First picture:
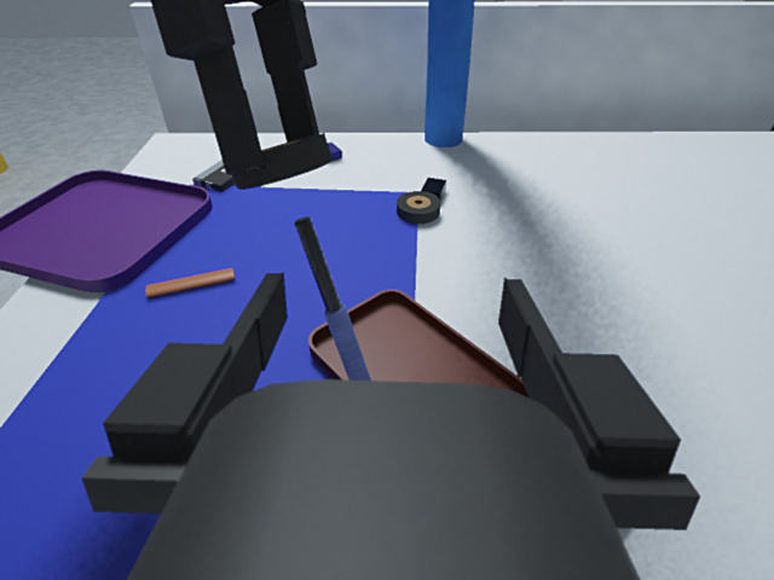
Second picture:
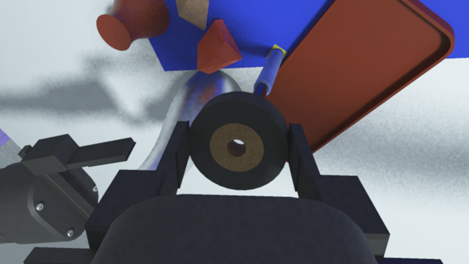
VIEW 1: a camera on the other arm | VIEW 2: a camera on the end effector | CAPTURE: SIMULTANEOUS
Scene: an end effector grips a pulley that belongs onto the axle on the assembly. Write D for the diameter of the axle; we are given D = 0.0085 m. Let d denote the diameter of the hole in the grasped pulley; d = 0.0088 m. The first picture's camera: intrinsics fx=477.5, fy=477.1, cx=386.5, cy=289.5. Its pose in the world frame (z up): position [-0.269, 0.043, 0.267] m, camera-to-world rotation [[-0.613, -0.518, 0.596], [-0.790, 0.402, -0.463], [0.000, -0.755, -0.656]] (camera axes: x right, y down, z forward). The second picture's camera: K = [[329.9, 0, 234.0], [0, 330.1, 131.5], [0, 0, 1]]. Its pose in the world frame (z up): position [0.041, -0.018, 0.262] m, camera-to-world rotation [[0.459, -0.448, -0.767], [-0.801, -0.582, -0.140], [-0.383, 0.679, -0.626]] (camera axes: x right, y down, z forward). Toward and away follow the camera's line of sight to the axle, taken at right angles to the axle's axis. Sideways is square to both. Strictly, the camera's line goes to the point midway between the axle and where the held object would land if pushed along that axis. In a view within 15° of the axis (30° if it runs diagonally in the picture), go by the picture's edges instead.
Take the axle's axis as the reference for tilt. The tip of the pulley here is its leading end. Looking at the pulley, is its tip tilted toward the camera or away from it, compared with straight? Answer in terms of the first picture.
toward

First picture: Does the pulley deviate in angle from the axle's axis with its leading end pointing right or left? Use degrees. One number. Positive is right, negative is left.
-1.1
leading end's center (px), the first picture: (285, 174)
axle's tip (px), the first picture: (301, 219)
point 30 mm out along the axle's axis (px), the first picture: (279, 157)
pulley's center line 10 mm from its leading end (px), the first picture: (278, 153)
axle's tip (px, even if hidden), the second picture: (248, 117)
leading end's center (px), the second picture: (240, 135)
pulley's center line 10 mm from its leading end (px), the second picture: (237, 145)
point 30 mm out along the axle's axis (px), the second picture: (237, 143)
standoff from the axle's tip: 22.1 mm
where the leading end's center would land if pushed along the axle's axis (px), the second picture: (249, 117)
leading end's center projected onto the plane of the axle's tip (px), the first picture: (302, 219)

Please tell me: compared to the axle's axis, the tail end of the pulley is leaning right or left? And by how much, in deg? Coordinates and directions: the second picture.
2.0° right

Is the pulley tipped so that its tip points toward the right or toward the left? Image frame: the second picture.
Its tip points toward the left.
